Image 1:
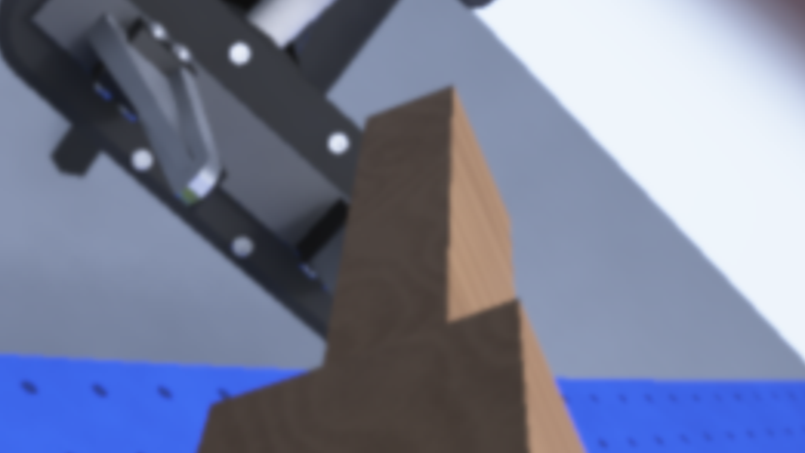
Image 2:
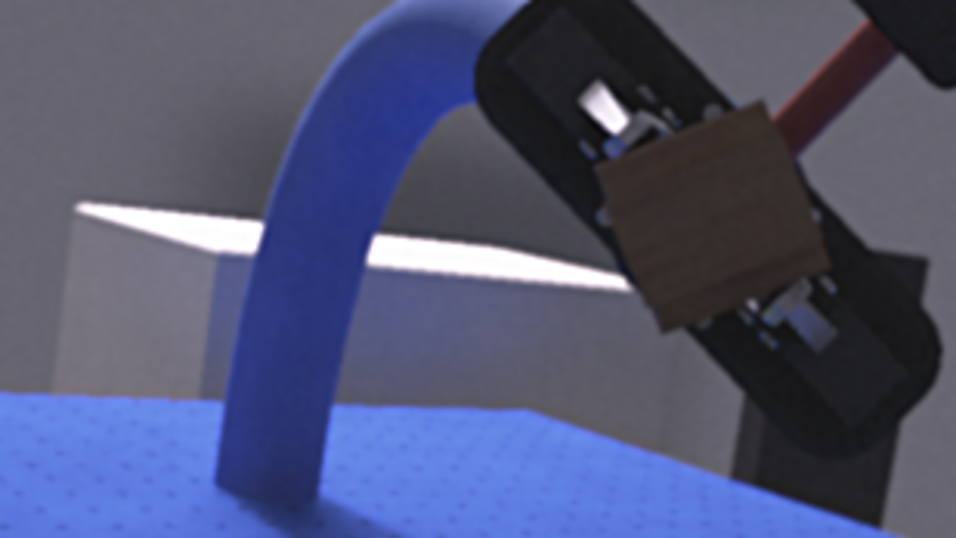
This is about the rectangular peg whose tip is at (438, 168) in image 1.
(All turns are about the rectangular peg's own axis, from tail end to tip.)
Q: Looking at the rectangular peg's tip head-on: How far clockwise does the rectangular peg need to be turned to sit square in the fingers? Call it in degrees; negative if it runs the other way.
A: -22
